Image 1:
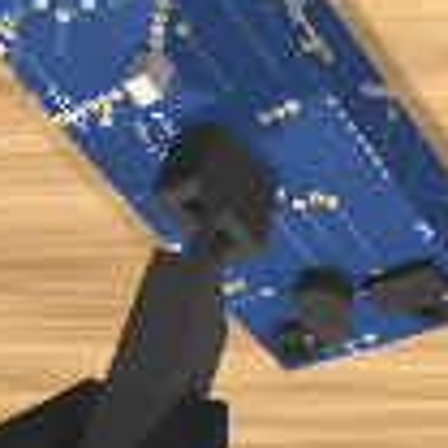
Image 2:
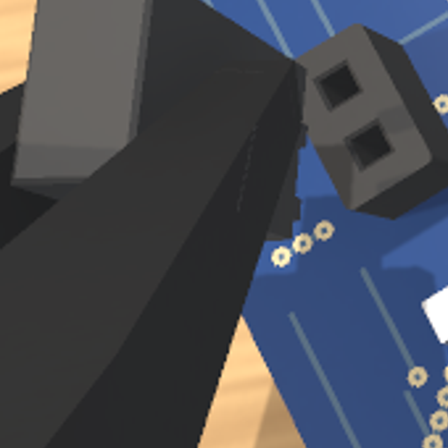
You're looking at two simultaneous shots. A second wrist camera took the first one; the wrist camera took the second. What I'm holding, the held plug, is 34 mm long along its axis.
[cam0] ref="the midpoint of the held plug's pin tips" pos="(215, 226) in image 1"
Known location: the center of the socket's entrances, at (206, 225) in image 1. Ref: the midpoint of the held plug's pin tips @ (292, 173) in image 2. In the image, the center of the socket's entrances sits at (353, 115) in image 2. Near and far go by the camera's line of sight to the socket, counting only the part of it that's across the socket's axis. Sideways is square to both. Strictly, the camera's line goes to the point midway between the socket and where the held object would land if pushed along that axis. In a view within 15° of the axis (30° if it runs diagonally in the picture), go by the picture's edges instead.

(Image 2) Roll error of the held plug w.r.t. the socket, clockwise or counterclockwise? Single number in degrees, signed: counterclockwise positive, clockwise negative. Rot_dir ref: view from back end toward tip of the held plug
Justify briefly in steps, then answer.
Across its tip, its midline runs from (288, 221) to (297, 126)
Matched to the socket, that would run from (313, 214) to (272, 133)
So it's rolled about 30° clockwise
Final answer: -30
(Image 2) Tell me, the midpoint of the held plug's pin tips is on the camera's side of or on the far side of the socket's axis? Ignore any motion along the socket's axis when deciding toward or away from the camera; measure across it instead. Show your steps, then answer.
Image 2: tip at (292, 173), socket at (353, 115)
Image 1: tip at (215, 226), socket at (206, 225)
Let g be the gap along the axis, d the offset away from image 2's camera, and s the offset downward in image 2
s ≈ 5.1 mm
In image 2 it looks 2.2 mm out along the axis: 0.37 g + 0.93 d - 0.04 s = 2.2
In image 1 it looks -0.2 mm out along the axis: 0.75 g - 0.66 s = -0.2
Solving: g = 4.2 mm, d = 0.9 mm
Final answer: far side
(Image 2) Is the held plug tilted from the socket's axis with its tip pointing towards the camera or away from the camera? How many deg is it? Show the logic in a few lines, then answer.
Tip at (292, 173)
30 mm back along its center line: (116, 90)
If it were straight, that would be at (77, 117)
The difference has a component of 23.8 px towards the camera
At about 17.41 px/mm, that's 23.8 / 17.41 = 1.4 mm
Its back end leans asin(1.4 / 30) = 3° that way, so its tip points away from the camera
Final answer: 3° away
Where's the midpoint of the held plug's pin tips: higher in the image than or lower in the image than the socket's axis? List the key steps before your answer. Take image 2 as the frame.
Tip at (292, 173), socket at (353, 115)
Gap along the axis ≈ 4.2 mm
Pushed straight in, it lands at (315, 179)
Its miss has a component of 72.9 px down in the image
Scale that way ≈ 14.43 px/mm
Offset = 72.9 / 14.43 = 5.1 mm
Final answer: lower
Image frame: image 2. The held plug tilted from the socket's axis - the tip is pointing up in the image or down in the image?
down
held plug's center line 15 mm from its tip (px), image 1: (172, 347)
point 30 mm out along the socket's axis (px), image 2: (165, 46)
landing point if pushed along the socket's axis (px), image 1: (224, 196)
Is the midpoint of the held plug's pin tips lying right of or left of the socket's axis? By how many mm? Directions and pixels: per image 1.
0.9 mm right
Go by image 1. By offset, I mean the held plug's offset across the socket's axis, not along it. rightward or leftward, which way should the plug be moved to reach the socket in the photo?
leftward
